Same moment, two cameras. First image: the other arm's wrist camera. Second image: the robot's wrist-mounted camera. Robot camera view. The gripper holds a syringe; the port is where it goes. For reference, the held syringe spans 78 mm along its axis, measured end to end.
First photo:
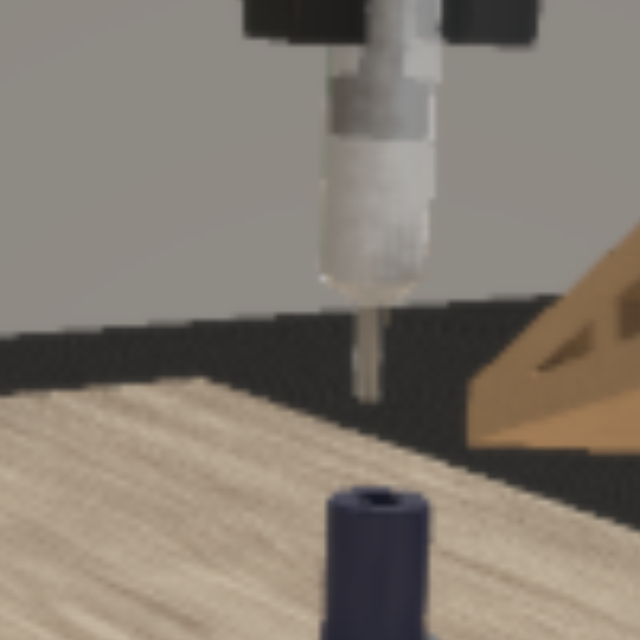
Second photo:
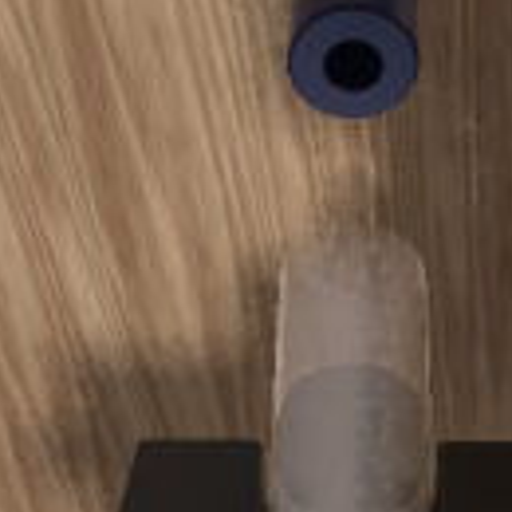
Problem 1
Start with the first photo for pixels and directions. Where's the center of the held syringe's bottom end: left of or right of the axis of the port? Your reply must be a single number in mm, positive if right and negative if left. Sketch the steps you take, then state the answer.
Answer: Leading end at (366,397), port at (379,498)
Gap along the axis ≈ 11.0 mm
Pushed straight in, it lands at (362,491)
Its miss has a component of 17.9 px left
Scale that way ≈ 8.65 px/mm
Offset = 17.9 / 8.65 = 2.1 mm
So: -2.1
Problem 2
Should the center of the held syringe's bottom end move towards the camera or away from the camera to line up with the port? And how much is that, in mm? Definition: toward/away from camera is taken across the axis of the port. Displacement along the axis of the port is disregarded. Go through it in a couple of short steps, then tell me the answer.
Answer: The first photo: leading end at (366,397), port at (379,498)
The second photo: leading end at (354,176), port at (353,66)
Let g be the gap along the axis, d the offset away from the first photo's camera, and s the offset to the right in the first photo
s ≈ -2.1 mm
In the first photo it looks 11.5 mm out along the axis: 0.97 g + 0.24 d = 11.5
In the second photo it looks 9.4 mm out along the axis: 0.56 g + 0.72 d - 0.41 s = 9.4
Solving: g = 11.0 mm, d = 3.3 mm
So: towards, 3.3 mm
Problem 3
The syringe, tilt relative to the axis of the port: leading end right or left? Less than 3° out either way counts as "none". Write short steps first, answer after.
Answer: Leading end at (366,397)
30 mm back along its center line: (378,130)
If it were straight, that would be at (377,130)
The difference has a component of 1.4 px right
At about 9.05 px/mm, that's 1.4 / 9.05 = 0.2 mm
Its tail end leans asin(0.2 / 30) = 0° that way
So: none
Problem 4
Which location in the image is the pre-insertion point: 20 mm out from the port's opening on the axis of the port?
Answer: (387,325)
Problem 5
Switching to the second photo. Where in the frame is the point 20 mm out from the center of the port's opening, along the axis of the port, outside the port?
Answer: (352,206)
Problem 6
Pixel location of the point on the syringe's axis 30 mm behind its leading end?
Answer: (351,419)
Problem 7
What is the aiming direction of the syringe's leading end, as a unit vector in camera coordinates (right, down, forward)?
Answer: [0.01, -0.77, 0.63]
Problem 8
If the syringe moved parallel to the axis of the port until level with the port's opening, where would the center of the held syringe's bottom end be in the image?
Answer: (354,102)
